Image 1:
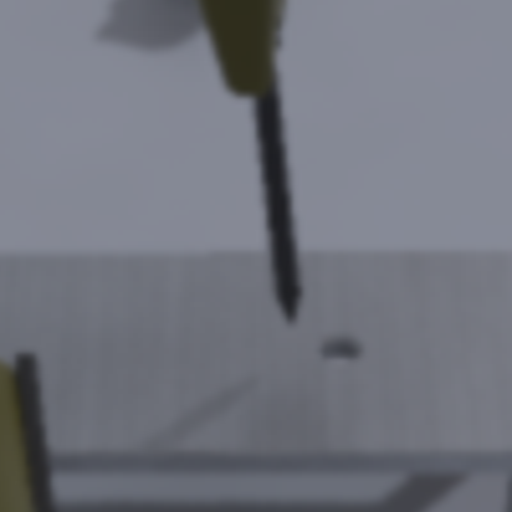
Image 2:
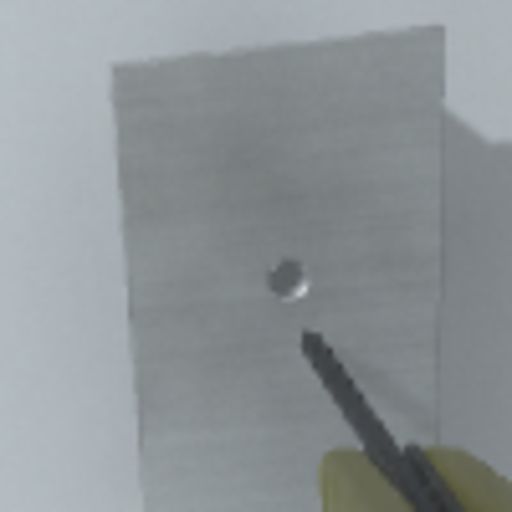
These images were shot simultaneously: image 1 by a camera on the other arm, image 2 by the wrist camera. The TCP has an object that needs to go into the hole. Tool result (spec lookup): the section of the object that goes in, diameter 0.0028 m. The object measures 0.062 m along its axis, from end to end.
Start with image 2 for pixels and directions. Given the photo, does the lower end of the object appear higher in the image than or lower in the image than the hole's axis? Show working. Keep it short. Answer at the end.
Tip at (303, 331), hole at (288, 279)
Gap along the axis ≈ 3.9 mm
Pushed straight in, it lands at (298, 322)
Its miss has a component of 43.2 px toward the bottom of the picture
Scale that way ≈ 8.54 px/mm
Offset = 43.2 / 8.54 = 5.1 mm
Final answer: lower

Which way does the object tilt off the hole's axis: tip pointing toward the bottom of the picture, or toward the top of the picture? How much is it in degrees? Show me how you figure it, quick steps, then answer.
Tip at (303, 331)
30 mm back along its center line: (377, 441)
If it were straight, that would be at (358, 413)
The difference has a component of 29.6 px toward the bottom of the picture
At about 9.99 px/mm, that's 29.6 / 9.99 = 3.0 mm
Its back end leans asin(3.0 / 30) = 6° that way, so its tip points toward the top of the picture
Final answer: up, 6°

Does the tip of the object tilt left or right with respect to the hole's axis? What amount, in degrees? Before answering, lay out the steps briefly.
Tip at (303, 331)
30 mm back along its center line: (377, 441)
If it were straight, that would be at (358, 413)
The difference has a component of 23.2 px right
At about 10.46 px/mm, that's 23.2 / 10.46 = 2.2 mm
Its back end leans asin(2.2 / 30) = 4° that way, so its tip points left
Final answer: left, 4°
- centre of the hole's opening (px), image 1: (339, 348)
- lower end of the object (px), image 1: (291, 325)
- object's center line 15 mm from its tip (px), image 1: (279, 213)
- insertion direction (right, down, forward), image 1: [0.05, 0.74, 0.67]
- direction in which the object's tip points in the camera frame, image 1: [0.16, 0.69, 0.70]
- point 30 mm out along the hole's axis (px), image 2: (338, 350)
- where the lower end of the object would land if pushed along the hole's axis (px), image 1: (291, 354)

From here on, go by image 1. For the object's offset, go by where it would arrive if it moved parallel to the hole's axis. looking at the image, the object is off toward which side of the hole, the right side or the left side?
the left side

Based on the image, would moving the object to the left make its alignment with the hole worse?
Yes

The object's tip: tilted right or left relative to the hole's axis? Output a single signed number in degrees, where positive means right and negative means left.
6

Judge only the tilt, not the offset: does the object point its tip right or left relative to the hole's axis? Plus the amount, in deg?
right, 6°
